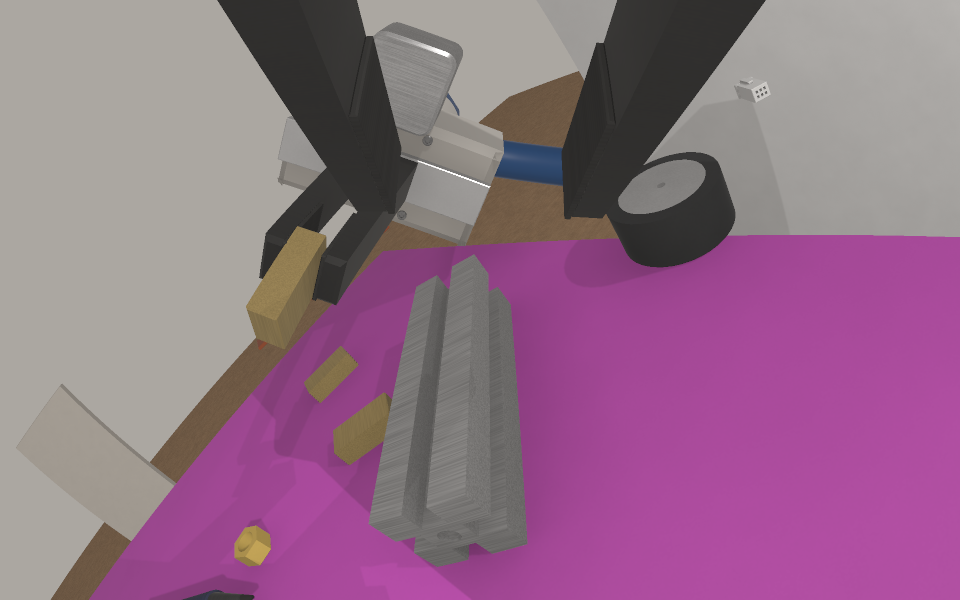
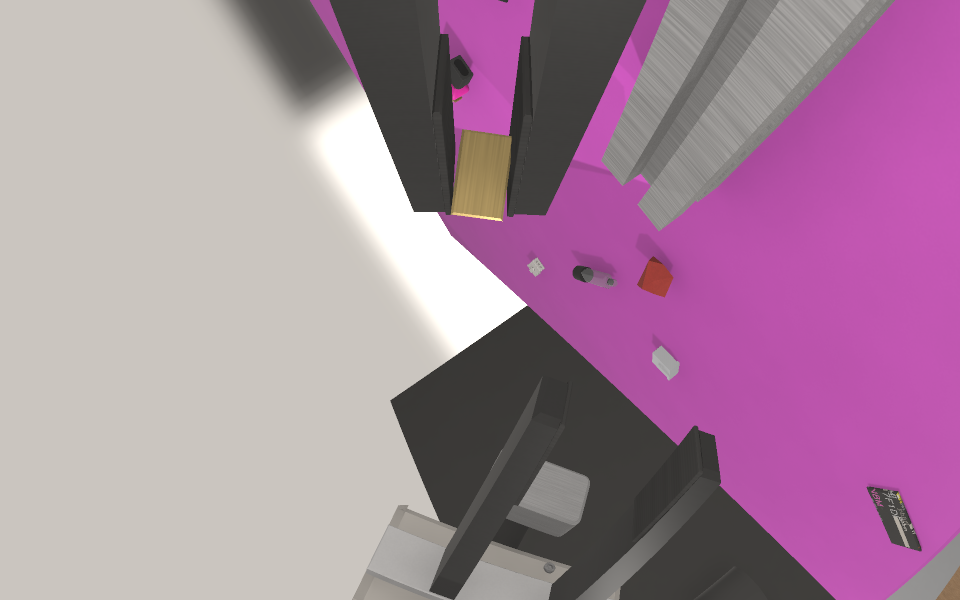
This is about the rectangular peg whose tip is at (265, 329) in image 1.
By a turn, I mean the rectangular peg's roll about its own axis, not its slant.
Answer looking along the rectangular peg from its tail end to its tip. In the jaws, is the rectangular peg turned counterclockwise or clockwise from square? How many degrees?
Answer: Clockwise, 6 deg

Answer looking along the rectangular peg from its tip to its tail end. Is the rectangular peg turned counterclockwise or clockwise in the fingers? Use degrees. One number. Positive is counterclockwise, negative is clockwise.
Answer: 6
